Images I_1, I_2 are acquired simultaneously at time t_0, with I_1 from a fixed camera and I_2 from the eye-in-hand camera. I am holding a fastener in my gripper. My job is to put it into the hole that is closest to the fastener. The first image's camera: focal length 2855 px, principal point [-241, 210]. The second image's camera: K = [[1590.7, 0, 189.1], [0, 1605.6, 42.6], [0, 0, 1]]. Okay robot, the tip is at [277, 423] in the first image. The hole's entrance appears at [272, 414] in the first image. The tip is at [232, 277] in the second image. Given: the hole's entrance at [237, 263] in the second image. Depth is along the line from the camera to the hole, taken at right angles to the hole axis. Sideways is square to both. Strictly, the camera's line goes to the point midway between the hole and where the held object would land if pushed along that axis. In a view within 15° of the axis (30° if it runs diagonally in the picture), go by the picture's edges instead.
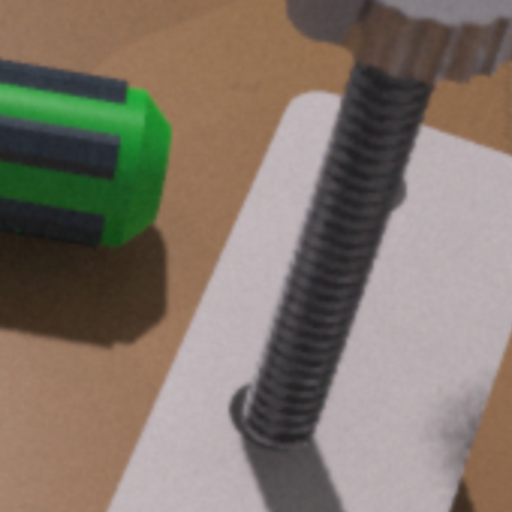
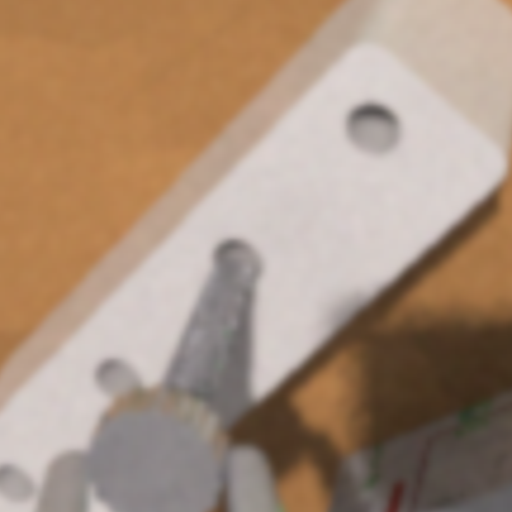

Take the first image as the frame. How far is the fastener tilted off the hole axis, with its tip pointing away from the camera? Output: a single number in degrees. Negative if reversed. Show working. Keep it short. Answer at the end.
If it were straight, the fastener would be seen about 39° from end-on
It's seen about 47° from end-on
Its rear end leans 47 - 39 = 8° further from the camera, so its tip points nearer to the camera
Answer: -8

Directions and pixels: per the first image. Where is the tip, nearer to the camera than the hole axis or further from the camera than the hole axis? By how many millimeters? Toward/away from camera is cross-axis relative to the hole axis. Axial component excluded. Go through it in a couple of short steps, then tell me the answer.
The first image: tip at [277, 423], hole at [272, 414]
The second image: tip at [232, 277], hole at [237, 263]
Let g be the gap along the axis, d the offset away from the first image's camera, and s the offset to the right in the first image
s ≈ 0.6 mm
In the first image it looks -0.5 mm out along the axis: 0.64 g + 0.77 d = -0.5
In the second image it looks 1.9 mm out along the axis: 0.58 g - 0.8 d + 0.18 s = 1.9
Solving: g = 1.0 mm, d = -1.5 mm
Answer: nearer, 1.5 mm

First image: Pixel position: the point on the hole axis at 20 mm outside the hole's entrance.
[327, 249]

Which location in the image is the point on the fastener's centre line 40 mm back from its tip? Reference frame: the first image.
[413, 16]

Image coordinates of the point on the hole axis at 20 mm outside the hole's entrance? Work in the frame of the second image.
[193, 352]

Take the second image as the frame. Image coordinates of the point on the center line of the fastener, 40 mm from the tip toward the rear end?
[163, 446]

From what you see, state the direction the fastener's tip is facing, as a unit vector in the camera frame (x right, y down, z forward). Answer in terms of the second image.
[0.21, -0.30, 0.93]

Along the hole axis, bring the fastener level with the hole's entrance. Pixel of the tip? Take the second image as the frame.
[234, 273]

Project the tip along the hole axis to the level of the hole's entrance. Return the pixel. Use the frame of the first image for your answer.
[275, 431]

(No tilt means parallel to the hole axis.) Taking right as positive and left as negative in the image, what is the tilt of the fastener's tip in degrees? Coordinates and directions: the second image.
-2°
